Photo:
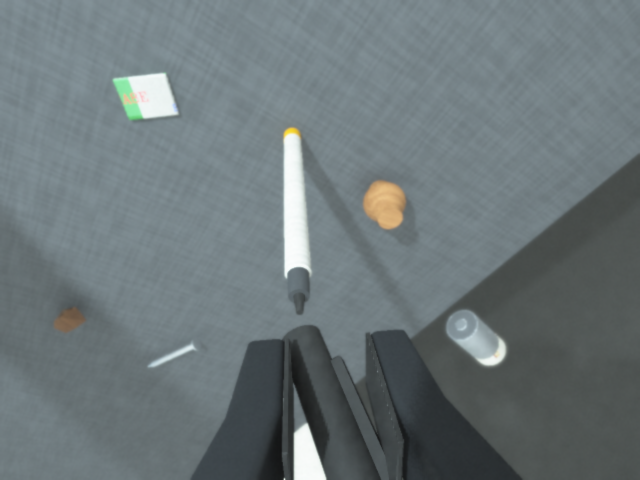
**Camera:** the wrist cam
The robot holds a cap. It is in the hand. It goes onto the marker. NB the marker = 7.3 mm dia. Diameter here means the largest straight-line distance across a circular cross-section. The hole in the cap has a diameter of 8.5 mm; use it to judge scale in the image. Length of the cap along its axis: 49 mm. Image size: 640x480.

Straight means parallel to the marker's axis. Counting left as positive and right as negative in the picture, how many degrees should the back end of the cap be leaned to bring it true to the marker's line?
16°

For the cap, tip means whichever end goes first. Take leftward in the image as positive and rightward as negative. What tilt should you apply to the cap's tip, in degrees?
-16°

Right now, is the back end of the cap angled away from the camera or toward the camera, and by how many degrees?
Away from the camera, 5 degrees

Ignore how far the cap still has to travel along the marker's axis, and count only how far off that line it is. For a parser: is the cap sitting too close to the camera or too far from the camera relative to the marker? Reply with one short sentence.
It is too close to the camera.
